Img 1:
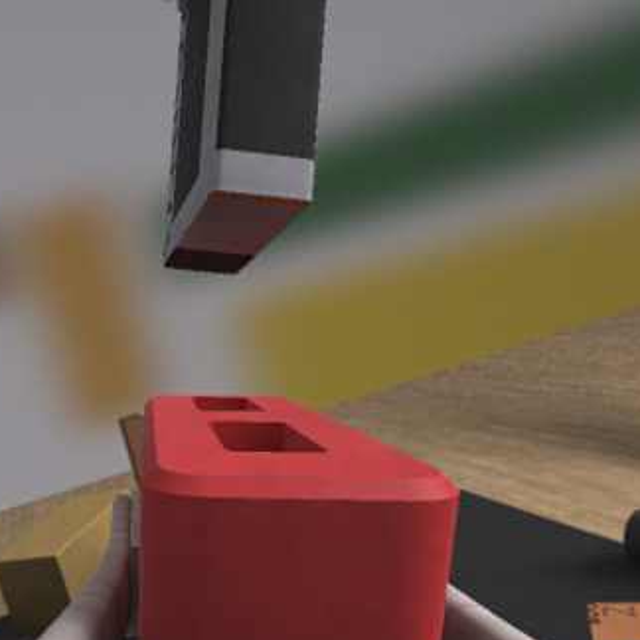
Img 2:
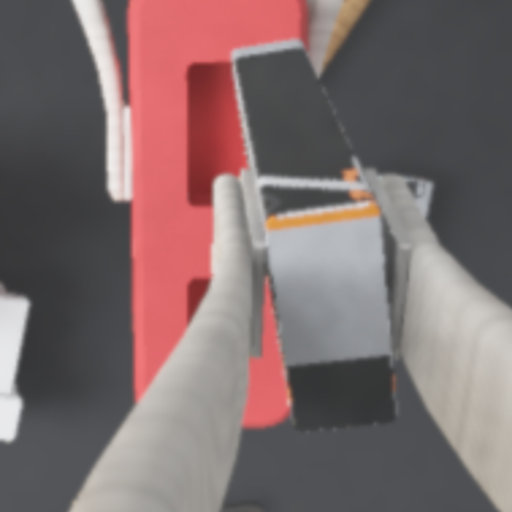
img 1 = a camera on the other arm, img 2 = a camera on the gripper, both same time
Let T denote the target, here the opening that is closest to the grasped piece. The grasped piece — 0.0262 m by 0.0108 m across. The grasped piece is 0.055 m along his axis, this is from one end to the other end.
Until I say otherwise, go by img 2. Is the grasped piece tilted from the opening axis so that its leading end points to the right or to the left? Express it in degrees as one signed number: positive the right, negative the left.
2.8
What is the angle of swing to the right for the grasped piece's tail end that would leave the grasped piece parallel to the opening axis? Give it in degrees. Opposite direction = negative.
2.8
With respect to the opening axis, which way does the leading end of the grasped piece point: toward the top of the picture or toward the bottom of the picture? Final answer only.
up
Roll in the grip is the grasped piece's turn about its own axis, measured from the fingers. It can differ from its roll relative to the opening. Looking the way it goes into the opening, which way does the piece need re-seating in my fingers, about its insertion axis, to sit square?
Clockwise
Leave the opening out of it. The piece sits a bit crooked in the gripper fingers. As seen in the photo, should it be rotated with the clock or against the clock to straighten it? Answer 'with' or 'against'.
with
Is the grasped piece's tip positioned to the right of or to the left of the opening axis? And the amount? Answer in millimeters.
right, 6 mm
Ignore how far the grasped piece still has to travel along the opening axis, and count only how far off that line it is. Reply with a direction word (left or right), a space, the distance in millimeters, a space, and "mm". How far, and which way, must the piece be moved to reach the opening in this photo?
left 6 mm
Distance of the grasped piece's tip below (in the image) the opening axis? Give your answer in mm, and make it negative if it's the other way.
-7
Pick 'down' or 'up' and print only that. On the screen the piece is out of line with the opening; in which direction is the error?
up
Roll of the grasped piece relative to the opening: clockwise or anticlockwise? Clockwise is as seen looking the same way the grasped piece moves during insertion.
anticlockwise
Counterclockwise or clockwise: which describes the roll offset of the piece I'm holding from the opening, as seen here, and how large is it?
Counterclockwise, 9.2°.
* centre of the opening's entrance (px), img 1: [259, 434]
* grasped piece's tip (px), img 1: [226, 240]
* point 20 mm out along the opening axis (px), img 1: [267, 284]
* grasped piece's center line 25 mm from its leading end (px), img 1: [241, 33]
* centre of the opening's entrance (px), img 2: [219, 135]
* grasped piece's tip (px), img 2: [276, 122]
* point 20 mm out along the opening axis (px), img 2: [231, 157]
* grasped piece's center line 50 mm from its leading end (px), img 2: [325, 296]
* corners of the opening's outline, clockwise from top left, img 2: [186, 62], [253, 60], [251, 206], [186, 207]
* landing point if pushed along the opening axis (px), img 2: [254, 100]
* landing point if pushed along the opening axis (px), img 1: [217, 441]
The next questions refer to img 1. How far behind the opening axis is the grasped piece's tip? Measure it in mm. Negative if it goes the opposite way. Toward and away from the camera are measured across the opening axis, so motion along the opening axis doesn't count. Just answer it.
-7
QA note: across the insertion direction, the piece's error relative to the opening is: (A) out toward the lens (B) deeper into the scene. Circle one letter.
A
